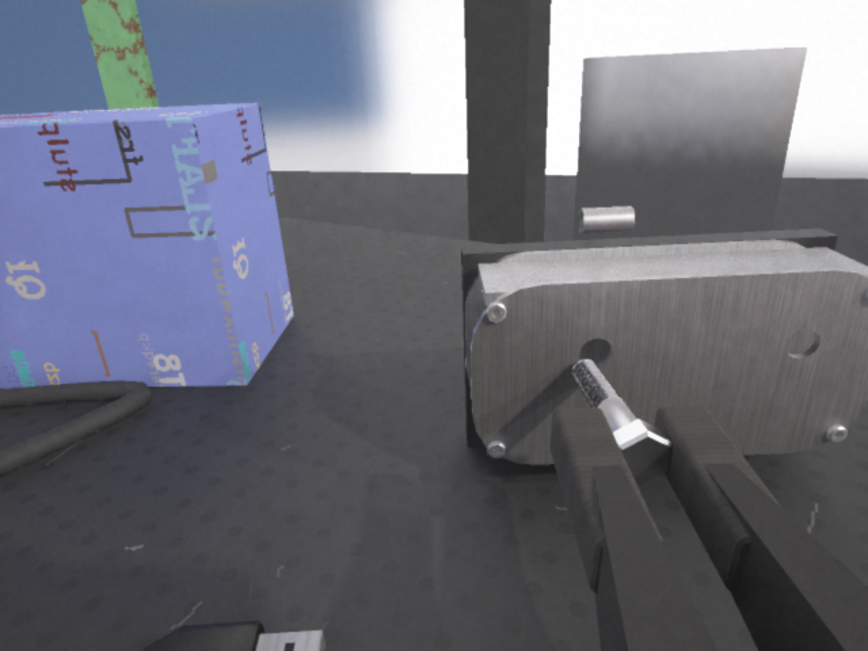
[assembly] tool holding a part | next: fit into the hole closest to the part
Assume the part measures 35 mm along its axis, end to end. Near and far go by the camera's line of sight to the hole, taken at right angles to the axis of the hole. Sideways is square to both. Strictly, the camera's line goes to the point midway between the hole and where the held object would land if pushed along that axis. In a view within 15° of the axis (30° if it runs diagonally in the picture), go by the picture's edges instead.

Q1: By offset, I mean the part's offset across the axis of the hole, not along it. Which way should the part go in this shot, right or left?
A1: It should go right.
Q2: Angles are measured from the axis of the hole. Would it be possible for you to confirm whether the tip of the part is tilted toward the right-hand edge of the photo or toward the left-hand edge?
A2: It is tilted toward the left-hand edge.
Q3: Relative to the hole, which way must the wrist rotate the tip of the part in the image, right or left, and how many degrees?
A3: Right, 4 degrees
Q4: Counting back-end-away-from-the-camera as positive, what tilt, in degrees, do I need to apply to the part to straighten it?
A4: 2 degrees
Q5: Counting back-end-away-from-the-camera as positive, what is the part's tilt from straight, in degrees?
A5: -2 degrees
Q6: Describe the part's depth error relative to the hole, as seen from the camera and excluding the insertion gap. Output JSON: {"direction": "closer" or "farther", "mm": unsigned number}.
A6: {"direction": "farther", "mm": 2}
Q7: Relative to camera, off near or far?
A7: Far
